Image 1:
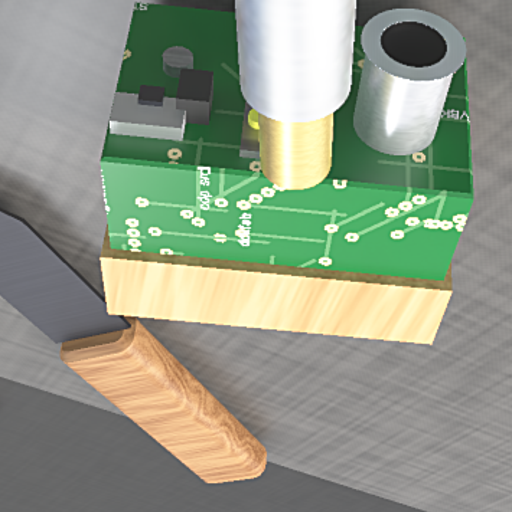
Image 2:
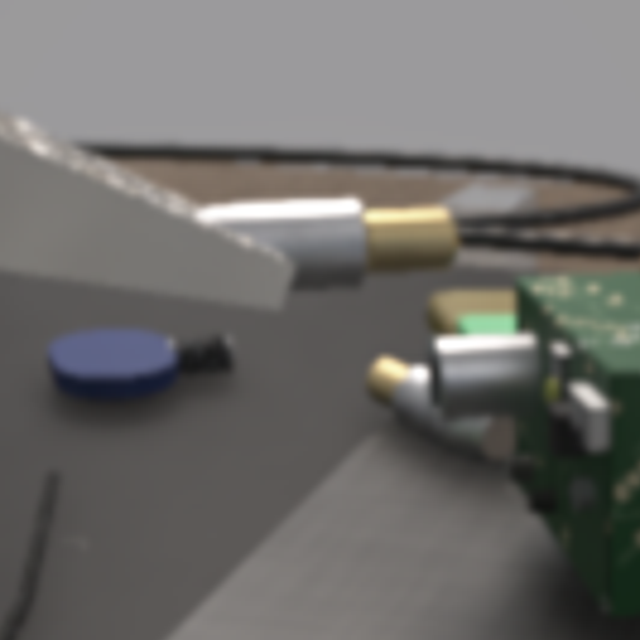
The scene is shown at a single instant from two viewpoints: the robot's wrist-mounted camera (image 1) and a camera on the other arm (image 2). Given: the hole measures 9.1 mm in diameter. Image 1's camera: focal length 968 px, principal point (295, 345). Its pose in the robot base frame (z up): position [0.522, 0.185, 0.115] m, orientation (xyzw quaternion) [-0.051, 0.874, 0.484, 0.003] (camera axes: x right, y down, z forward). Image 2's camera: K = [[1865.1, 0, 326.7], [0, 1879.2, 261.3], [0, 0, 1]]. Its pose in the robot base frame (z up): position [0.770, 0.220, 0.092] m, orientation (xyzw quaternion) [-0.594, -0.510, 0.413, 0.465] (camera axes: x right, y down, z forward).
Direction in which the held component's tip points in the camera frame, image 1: [0.00, 0.52, 0.86]

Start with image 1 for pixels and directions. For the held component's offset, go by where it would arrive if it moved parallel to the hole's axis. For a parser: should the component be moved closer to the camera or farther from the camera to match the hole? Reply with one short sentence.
It should be moved farther from the camera.

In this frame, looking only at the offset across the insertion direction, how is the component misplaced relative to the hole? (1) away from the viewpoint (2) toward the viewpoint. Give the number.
2
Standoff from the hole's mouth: 0.4 mm

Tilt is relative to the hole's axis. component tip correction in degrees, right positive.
-5

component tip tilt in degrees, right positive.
5
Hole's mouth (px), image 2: (435, 380)
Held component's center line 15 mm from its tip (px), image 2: (348, 245)

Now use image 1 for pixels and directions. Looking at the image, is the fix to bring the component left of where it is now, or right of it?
The fix is to bring it right.

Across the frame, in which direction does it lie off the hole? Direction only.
left
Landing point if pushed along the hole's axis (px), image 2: (454, 240)
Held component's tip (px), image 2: (452, 240)
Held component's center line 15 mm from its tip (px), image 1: (295, 74)
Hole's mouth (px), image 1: (413, 44)
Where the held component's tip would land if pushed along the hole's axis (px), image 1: (295, 171)
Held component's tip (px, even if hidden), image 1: (295, 169)
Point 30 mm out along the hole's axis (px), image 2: (237, 392)

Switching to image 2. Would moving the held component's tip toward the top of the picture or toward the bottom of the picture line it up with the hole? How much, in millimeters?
20.2 mm down
